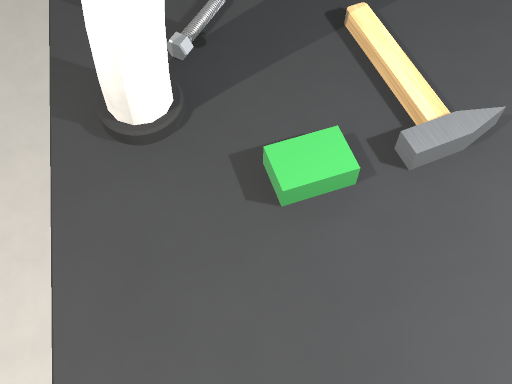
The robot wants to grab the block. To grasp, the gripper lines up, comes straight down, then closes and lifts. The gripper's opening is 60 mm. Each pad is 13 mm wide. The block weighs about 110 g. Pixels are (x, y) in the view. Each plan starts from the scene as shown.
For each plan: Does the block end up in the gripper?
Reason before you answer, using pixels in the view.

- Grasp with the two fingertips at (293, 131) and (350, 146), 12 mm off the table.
Way in: clear.
The fingers overlap it by 17 mm from their tips.
They meet a corner or a slope.
That's too steep for friction to hold.
Answer: No

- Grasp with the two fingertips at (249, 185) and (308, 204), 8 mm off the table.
Way in: clear.
The fingers overlap it by 21 mm from their tips.
They meet a corner or a slope.
That's too steep for friction to hold.
Answer: No

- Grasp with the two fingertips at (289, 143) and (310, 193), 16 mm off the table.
Way in: clear.
The fingers overlap it by 13 mm from their tips.
Width at the pads: 53 mm
Once gripped, the pads press on it head-on.
Weight: about 110 g
Center of mass: (310, 165), 11 mm horizontally from the middle of where it's gripped
The pads can hold that.
Answer: Yes

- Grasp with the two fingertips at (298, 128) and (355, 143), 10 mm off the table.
Way in: clear.
The fingers overlap it by 19 mm from their tips.
They meet a corner or a slope.
That's too steep for friction to hold.
Answer: No

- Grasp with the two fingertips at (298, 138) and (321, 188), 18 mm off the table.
Way in: clear.
The fingers overlap it by 10 mm from their tips.
Width at the pads: 52 mm
Once gripped, the pads press on it head-on.
Weight: about 110 g
Center of mass: (310, 165), 1 mm horizontally from the middle of where it's gripped
The pads can hold that.
Answer: Yes
